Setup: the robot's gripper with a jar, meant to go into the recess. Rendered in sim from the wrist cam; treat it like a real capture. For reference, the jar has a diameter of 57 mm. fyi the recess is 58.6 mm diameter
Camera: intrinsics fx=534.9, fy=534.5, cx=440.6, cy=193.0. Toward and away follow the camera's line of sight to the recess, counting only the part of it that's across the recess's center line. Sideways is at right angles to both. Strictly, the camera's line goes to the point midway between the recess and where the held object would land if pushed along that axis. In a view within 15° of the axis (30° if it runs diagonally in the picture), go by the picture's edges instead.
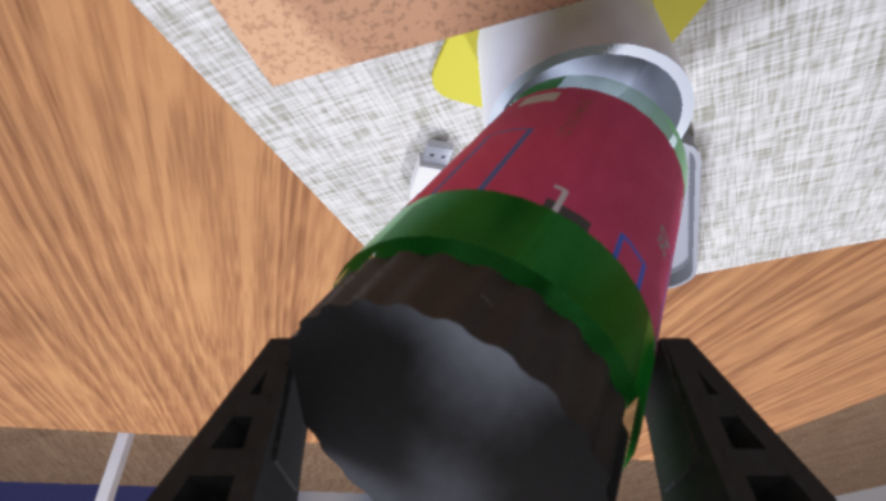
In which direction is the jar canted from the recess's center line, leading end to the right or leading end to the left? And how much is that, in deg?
18° right
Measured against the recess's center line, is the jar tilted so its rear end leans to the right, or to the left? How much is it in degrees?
18° left
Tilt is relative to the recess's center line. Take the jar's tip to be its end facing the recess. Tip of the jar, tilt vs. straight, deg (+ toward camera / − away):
-29°
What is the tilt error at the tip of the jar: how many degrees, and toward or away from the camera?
29° away from the camera
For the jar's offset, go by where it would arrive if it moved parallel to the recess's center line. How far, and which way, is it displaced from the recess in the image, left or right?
4.0 mm left
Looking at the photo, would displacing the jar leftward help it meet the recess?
No
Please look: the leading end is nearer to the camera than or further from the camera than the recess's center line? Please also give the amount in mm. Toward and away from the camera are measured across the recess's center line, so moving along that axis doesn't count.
4.9 mm nearer
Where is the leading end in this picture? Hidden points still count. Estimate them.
[582, 167]
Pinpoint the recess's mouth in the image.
[587, 128]
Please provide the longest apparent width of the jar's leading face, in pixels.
184
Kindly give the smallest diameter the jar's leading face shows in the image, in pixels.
160
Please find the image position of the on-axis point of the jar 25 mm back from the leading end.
[560, 207]
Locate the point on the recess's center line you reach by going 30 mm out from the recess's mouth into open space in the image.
[606, 202]
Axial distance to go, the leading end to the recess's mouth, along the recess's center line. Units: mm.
19.2 mm
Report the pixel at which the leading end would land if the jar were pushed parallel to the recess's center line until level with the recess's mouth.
[571, 122]
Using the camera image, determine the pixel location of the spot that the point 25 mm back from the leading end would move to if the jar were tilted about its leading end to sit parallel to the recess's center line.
[599, 237]
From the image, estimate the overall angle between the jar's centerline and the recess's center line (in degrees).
33
